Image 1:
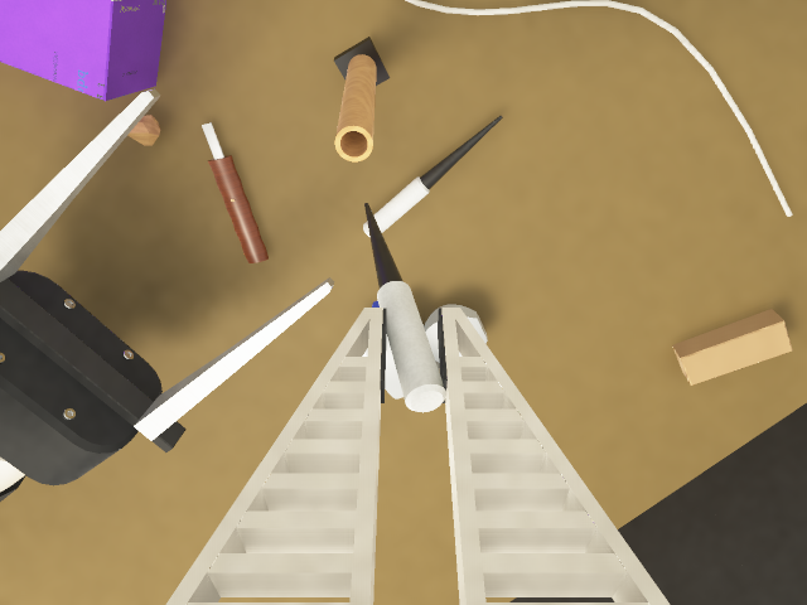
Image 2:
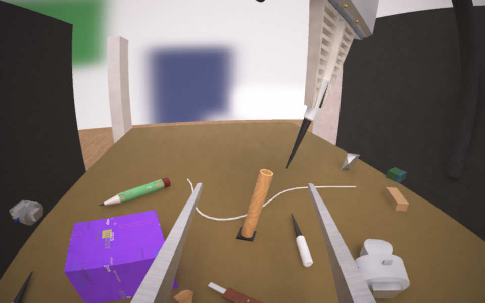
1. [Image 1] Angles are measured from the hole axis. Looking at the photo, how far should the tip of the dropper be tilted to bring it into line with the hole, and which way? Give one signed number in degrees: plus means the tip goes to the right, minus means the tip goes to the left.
11°
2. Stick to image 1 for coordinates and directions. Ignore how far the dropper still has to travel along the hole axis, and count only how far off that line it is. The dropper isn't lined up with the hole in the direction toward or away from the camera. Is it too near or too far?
Too far
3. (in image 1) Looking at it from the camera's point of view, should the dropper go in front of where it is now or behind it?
front
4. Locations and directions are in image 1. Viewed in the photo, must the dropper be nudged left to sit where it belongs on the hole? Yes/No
Yes
